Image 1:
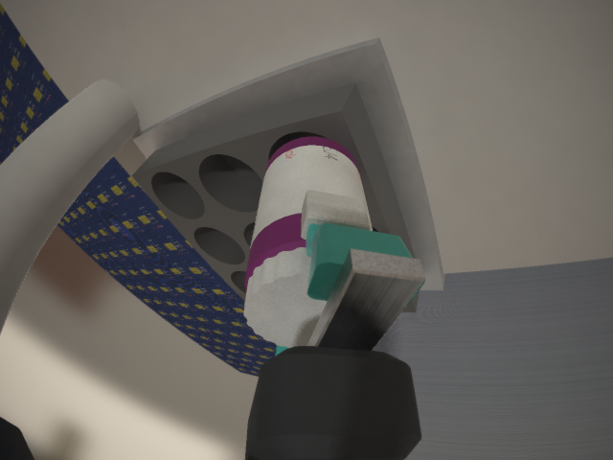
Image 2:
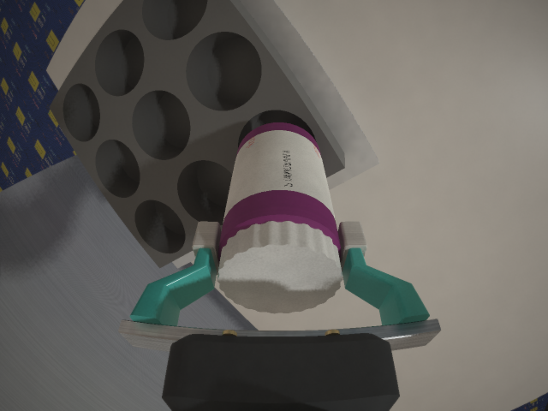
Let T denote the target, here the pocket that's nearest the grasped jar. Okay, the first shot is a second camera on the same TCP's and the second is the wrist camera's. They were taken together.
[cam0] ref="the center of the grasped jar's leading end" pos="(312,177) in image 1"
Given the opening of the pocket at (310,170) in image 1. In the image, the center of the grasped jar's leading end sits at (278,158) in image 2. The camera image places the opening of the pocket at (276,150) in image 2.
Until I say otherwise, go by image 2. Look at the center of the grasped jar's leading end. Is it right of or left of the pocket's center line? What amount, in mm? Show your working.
Leading end at (278,158), pocket at (276,150)
Gap along the axis ≈ 9.1 mm
Pushed straight in, it lands at (281,155)
Its miss has a component of 4.8 px right
Scale that way ≈ 1.39 px/mm
Offset = 4.8 / 1.39 = 3.5 mm
So: Right, 3.5 mm
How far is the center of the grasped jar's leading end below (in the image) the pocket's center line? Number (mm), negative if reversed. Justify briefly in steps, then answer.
Leading end at (278,158), pocket at (276,150)
Gap along the axis ≈ 9.1 mm
Pushed straight in, it lands at (281,155)
Its miss has a component of 4.7 px down in the image
Scale that way ≈ 1.36 px/mm
Offset = 4.7 / 1.36 = 3.5 mm
So: 3.5
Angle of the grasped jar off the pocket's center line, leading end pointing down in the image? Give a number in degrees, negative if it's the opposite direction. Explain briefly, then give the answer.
Leading end at (278,158)
50 mm back along its center line: (279,208)
If it were straight, that would be at (258,185)
The difference has a component of 23.4 px down in the image
At about 1.72 px/mm, that's 23.4 / 1.72 = 13.6 mm
Its tail end leans asin(13.6 / 50) = 16° that way, so its leading end points up in the image
So: -16
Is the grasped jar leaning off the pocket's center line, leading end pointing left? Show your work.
Leading end at (278,158)
50 mm back along its center line: (279,208)
If it were straight, that would be at (258,185)
The difference has a component of 18.9 px right
At about 1.83 px/mm, that's 18.9 / 1.83 = 10.3 mm
Its tail end leans asin(10.3 / 50) = 12° that way, so its leading end points left
So: Yes
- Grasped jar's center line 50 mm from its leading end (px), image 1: (313,232)
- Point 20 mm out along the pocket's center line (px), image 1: (300,191)
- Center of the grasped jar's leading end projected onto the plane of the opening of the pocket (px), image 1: (316,168)
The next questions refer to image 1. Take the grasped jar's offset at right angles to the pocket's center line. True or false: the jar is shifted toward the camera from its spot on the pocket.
True
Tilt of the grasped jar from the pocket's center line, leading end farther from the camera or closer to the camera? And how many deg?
Farther, 15 degrees
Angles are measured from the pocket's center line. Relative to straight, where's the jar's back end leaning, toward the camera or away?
It's leaning toward the camera.
